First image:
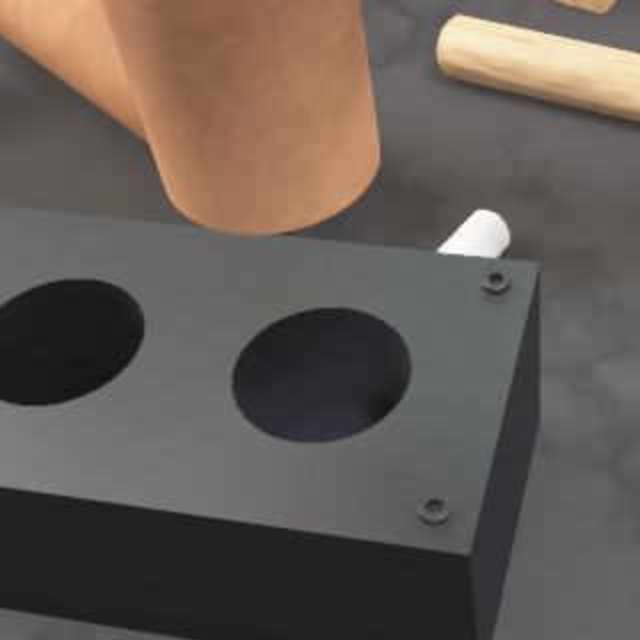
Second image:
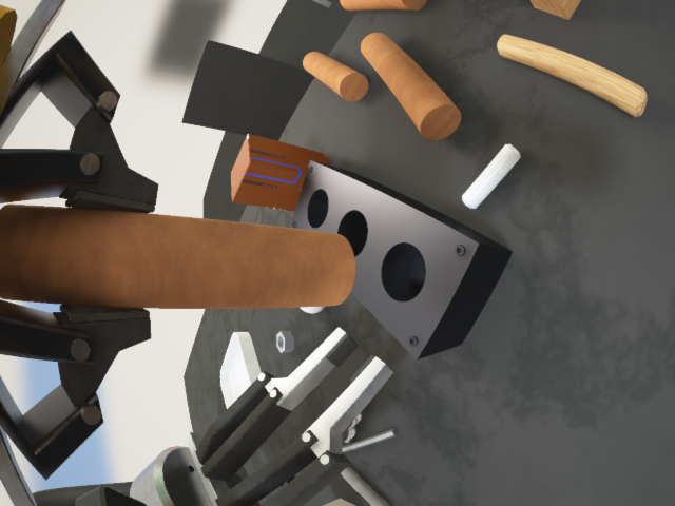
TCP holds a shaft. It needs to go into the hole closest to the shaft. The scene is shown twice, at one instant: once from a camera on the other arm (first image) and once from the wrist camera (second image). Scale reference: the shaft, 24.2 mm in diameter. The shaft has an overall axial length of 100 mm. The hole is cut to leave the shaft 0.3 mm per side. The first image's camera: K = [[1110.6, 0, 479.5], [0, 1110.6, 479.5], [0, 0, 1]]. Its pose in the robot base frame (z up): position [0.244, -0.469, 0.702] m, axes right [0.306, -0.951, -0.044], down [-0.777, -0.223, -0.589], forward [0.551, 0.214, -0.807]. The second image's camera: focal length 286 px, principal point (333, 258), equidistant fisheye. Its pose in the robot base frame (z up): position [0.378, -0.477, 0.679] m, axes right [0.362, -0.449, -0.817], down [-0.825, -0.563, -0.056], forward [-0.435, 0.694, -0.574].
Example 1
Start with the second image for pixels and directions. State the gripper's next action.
It's lined up and straight, so push it straight in.

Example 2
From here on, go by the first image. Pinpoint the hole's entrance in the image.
(321, 372)

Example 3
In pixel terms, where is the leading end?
(272, 161)

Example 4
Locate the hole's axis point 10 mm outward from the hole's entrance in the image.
(309, 320)

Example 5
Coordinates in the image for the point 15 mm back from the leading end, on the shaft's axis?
(243, 38)

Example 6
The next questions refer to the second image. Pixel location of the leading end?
(332, 269)

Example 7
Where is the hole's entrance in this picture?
(402, 272)

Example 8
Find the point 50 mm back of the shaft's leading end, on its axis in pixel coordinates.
(175, 262)

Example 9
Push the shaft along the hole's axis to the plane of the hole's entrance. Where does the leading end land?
(402, 272)

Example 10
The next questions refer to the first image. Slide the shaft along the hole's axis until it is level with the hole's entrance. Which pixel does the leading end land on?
(322, 372)
